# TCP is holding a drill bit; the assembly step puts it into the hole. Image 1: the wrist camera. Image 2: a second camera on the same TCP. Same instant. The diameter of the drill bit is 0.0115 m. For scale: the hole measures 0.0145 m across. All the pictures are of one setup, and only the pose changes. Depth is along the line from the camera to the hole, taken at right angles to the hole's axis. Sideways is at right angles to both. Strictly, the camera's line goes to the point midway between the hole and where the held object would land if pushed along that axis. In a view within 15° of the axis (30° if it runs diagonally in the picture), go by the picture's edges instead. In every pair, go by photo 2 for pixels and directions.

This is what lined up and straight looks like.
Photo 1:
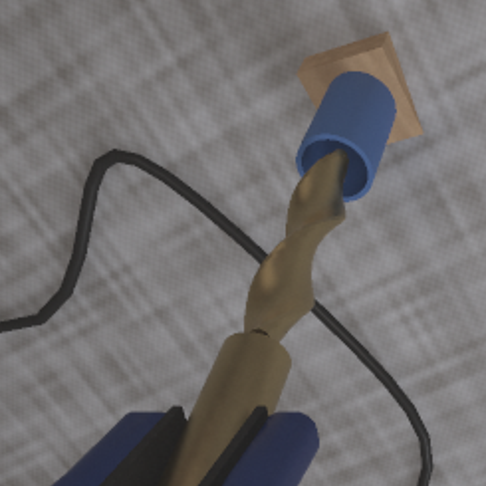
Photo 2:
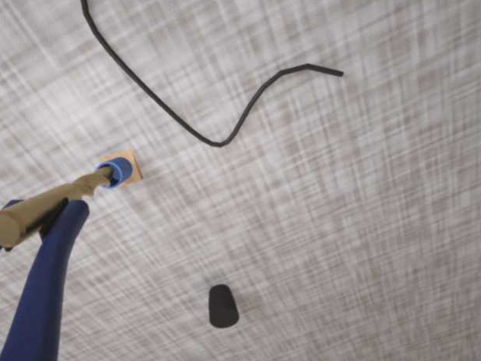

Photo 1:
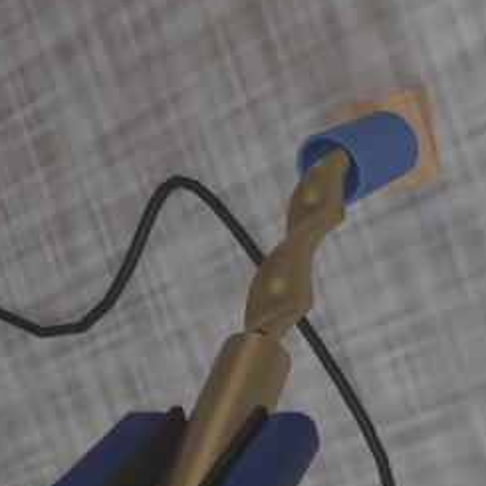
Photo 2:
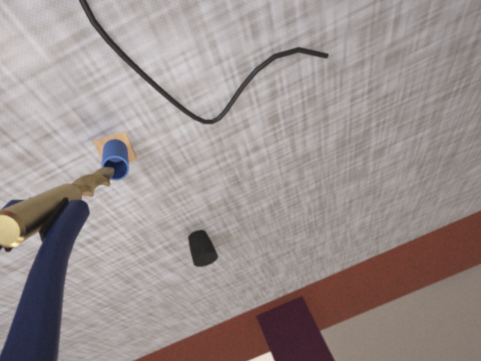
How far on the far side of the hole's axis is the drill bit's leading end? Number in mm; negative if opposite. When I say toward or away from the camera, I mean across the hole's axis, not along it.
2.5
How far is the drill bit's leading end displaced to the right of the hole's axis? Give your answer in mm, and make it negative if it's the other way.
-4.1
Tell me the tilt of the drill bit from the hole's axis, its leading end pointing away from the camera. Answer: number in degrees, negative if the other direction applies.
16
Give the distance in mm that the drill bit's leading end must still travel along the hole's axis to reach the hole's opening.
5.4 mm

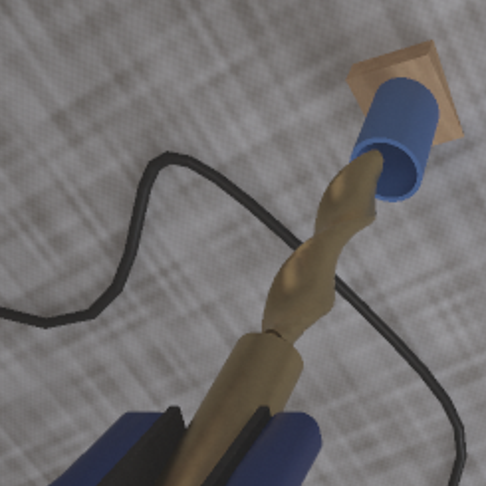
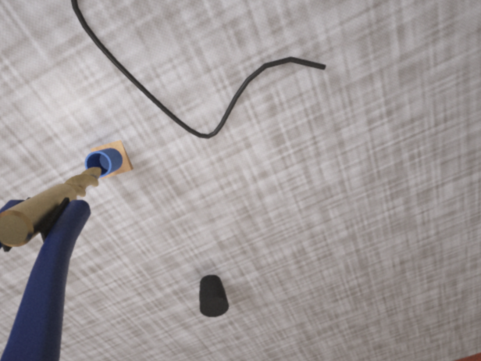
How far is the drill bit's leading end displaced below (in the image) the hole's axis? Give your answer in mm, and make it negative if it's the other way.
5.7
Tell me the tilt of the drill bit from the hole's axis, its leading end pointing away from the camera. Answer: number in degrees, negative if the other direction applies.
5
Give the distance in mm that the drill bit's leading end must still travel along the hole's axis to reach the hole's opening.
9.4 mm
